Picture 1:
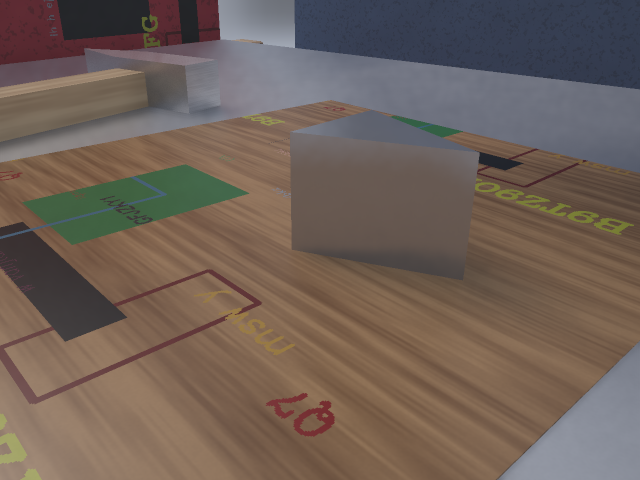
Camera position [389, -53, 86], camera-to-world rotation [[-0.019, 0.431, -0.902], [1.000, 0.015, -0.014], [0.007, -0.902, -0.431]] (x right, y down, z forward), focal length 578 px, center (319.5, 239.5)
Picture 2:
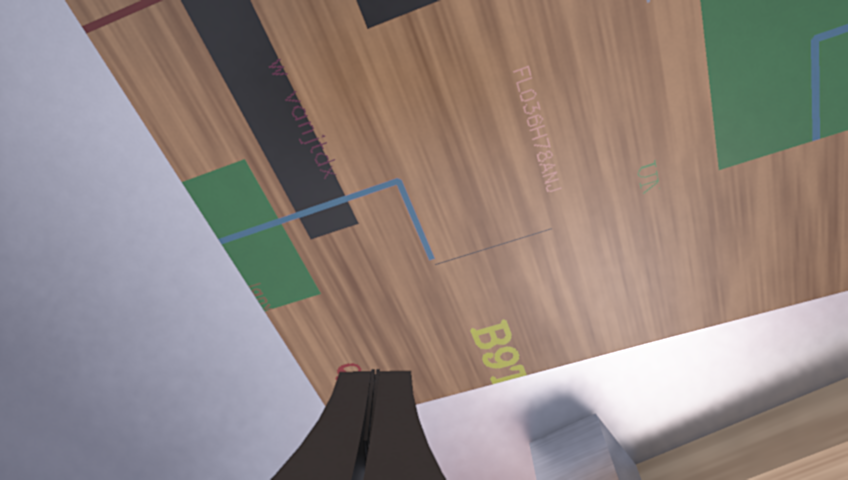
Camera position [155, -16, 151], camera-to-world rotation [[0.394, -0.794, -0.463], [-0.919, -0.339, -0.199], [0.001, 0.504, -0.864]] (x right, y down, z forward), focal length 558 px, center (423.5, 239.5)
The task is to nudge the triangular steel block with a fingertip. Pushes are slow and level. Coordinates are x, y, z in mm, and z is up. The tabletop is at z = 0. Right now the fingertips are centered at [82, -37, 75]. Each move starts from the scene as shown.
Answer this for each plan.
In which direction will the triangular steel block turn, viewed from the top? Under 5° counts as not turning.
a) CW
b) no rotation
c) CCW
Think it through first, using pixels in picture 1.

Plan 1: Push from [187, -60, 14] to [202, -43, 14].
Center of mass: [373, 190]
Path: [310, 178] to [358, 193]
Looking along the push, its line passes 6 mm left of the center of mass.
Pushing on the left turns it clockwise.
Answer: a

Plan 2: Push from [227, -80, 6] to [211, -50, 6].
Center of mass: [373, 190]
Path: [241, 245] to [338, 225]
Looking along the push, its line passes 8 mm left of the center of mass.
Pushing on the left turns it clockwise.
Answer: a
